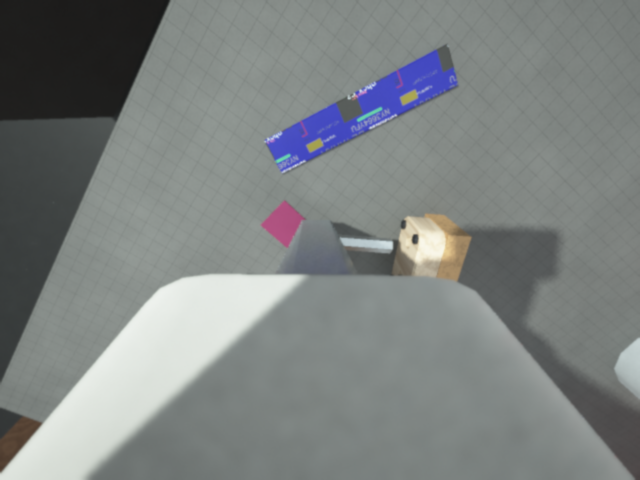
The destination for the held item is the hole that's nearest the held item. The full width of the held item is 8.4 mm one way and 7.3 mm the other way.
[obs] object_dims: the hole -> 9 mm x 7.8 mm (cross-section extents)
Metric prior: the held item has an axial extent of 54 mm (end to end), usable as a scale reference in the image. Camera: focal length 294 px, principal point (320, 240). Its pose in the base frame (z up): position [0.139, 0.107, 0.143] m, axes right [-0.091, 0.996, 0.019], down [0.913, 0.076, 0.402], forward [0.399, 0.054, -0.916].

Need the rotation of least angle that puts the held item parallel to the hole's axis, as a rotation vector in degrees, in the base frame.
[0, 0, 0]
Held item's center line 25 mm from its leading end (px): (347, 242)
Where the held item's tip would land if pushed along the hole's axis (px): (407, 247)
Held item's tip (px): (391, 246)

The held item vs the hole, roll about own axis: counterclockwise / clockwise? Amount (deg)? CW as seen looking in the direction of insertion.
Can't tell exactly from this view: probably between 27° clockwise and 5° counterclockwise. A closer look or another angle would help.
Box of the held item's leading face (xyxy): [389, 239, 393, 252]

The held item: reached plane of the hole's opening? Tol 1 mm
No

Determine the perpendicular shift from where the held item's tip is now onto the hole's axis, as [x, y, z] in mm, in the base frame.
[-3.3, 0.0, -0.5]
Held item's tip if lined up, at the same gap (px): (392, 240)
